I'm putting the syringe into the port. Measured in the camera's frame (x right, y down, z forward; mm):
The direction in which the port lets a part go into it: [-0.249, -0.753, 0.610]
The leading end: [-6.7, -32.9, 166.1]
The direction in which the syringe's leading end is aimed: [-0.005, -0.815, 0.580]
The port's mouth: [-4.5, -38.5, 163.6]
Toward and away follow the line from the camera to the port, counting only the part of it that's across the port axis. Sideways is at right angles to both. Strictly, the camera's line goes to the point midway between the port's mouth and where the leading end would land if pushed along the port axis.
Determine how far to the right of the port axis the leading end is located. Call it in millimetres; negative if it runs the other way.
-4.1
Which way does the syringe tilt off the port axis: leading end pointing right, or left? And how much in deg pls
right, 15°
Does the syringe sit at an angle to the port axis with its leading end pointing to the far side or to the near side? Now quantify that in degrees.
0°
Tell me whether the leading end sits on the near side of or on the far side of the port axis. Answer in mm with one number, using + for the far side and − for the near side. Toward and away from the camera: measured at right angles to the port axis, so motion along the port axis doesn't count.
4.6
